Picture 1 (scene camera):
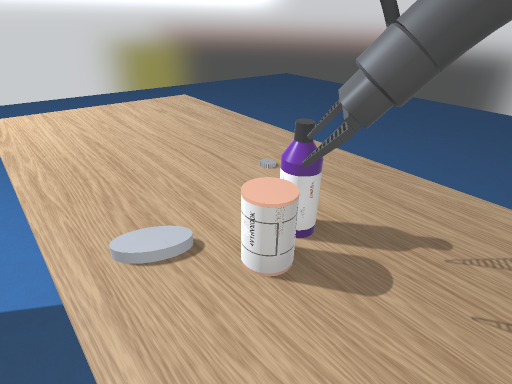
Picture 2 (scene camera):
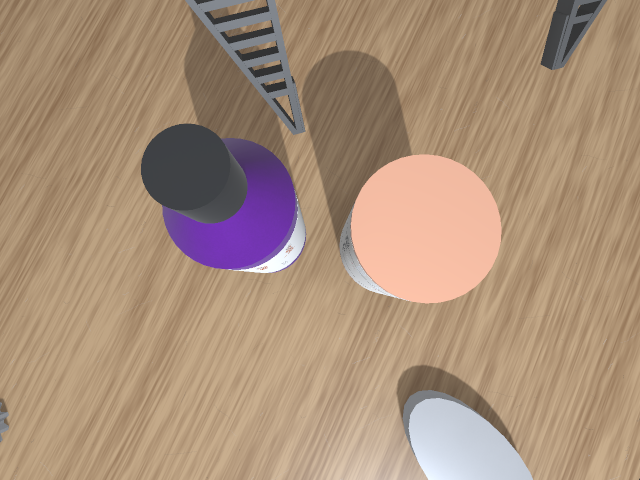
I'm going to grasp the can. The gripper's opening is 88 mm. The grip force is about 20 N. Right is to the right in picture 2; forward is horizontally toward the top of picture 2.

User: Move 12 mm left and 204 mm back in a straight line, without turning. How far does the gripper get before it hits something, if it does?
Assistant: All the way
